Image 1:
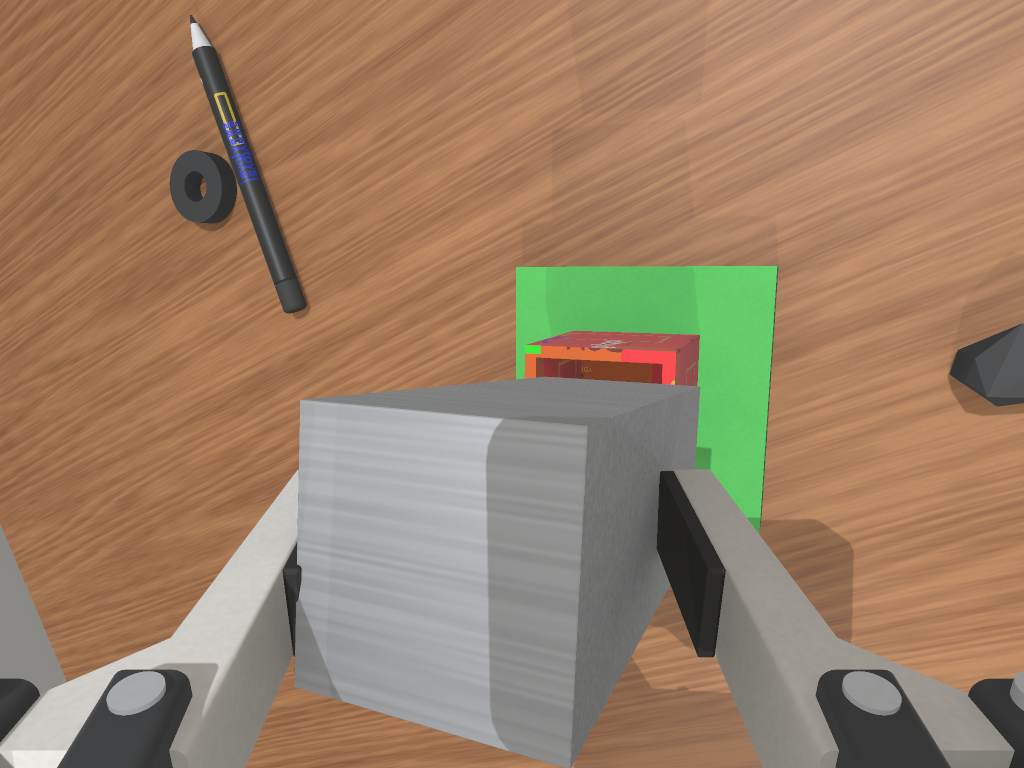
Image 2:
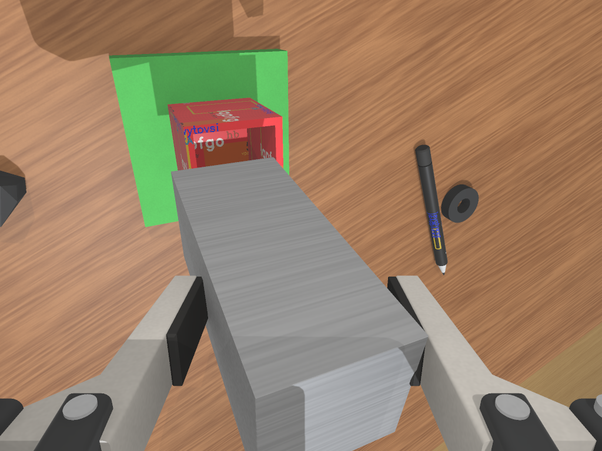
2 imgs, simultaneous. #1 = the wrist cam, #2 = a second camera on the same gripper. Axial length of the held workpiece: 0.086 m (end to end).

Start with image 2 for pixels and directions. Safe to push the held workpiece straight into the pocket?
Not yet. Swing the held workpiece's rear end 7° up in the image, pivoting on its leading end. Shift the held workpiece 14.4 mm right and 0.8 mm up in the image. Then slide it straight in.
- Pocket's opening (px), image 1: [595, 423]
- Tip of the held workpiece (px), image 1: [615, 459]
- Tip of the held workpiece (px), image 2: [227, 208]
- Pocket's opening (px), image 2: [238, 169]
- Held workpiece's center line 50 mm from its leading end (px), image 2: [276, 299]
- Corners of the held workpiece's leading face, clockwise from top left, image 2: [170, 171], [273, 156], [272, 237], [183, 256]
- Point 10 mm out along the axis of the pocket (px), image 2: [245, 177]
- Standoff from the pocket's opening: 35.2 mm
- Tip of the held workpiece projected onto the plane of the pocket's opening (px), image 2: [206, 175]
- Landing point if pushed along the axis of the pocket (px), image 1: [646, 425]

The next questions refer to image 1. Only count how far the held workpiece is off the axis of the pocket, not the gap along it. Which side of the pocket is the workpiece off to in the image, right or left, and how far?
Right, 14.4 mm

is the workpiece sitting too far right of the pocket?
yes
